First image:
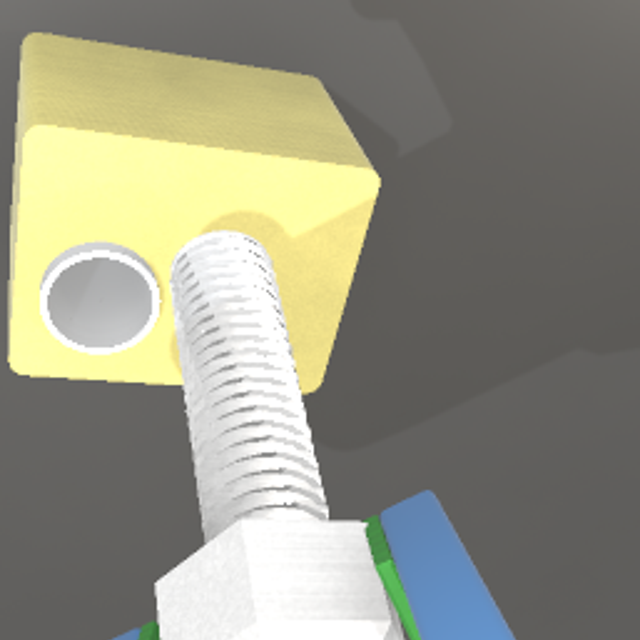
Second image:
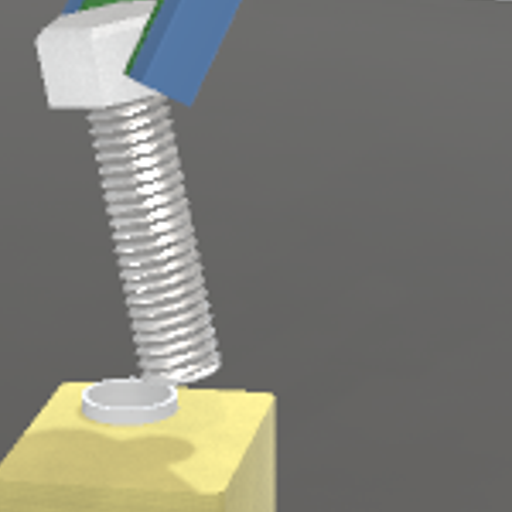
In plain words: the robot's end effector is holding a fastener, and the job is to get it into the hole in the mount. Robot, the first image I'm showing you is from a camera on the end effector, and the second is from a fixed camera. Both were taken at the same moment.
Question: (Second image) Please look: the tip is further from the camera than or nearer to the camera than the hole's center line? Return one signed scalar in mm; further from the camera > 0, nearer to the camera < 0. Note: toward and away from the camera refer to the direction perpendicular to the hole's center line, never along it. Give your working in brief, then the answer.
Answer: The second image: tip at (181, 372), hole at (129, 393)
The first image: tip at (220, 269), hole at (100, 304)
Let g be the gap along the axis, d the offset away from the second image's camera, and s the offset to the right in the second image
s ≈ 12.9 mm
In the second image it looks 4.8 mm out along the axis: 0.94 g + 0.33 d = 4.8
In the first image it looks 23.0 mm across the axis (right is positive): -1.0 d - 0.01 s = 23.0
Solving: g = 13.2 mm, d = -23.1 mm
So: -23.1
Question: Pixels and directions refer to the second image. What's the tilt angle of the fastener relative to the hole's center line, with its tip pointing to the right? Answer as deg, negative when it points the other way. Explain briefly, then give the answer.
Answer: Tip at (181, 372)
50 mm back along its center line: (140, 172)
If it were straight, that would be at (178, 171)
The difference has a component of 38.0 px to the left
At about 4.28 px/mm, that's 38.0 / 4.28 = 8.9 mm
Its back end leans asin(8.9 / 50) = 10° that way, so its tip points to the right
So: 10
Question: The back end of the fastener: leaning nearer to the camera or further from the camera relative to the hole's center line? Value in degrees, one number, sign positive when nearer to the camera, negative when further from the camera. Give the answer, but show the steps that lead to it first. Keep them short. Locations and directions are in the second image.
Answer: If it were straight, the fastener would be seen about 71° from end-on
It's seen about 73° from end-on
Its back end leans 73 - 71 = 2° further from the camera, so its tip points nearer to the camera
So: -2
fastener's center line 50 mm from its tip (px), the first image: (257, 476)
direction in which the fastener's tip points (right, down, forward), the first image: [-0.15, -0.77, 0.62]
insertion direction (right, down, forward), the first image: [-0.19, -0.64, 0.74]
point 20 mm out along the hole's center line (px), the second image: (127, 317)
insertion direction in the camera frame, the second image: [-0.01, 0.94, 0.34]
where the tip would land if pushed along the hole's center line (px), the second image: (182, 424)
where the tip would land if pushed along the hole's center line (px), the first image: (210, 236)
